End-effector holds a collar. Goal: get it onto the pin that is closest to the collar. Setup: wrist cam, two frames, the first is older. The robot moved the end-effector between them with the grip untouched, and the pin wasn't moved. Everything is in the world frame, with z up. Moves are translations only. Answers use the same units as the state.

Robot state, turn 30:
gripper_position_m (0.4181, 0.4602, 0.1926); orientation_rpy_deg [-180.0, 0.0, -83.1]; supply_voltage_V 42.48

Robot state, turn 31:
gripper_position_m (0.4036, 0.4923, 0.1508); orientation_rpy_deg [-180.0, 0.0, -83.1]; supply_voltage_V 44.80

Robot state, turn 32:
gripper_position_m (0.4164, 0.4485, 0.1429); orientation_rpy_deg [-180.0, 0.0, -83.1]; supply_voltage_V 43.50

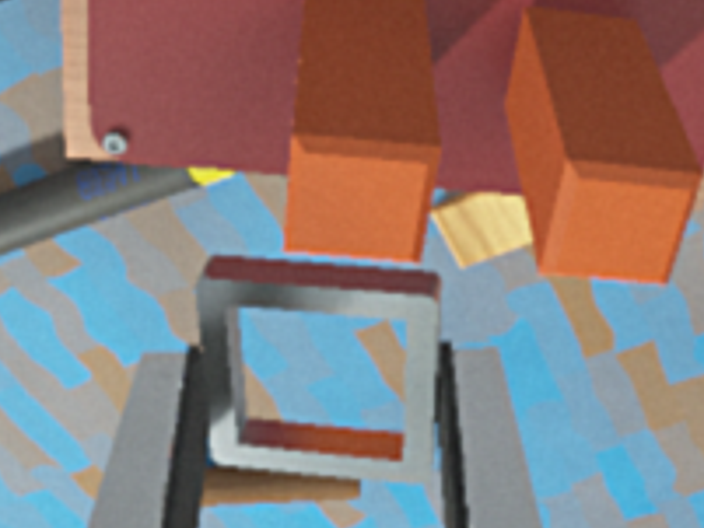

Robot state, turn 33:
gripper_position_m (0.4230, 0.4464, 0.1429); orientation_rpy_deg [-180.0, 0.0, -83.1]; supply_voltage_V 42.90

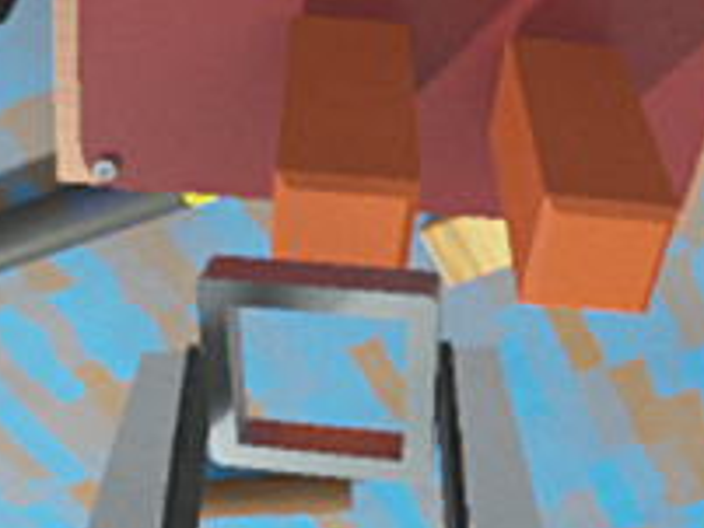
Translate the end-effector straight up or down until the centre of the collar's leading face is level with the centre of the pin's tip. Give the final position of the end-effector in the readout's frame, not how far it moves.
(0.4230, 0.4464, 0.1155)
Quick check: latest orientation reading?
[-180.0, 0.0, -83.1]
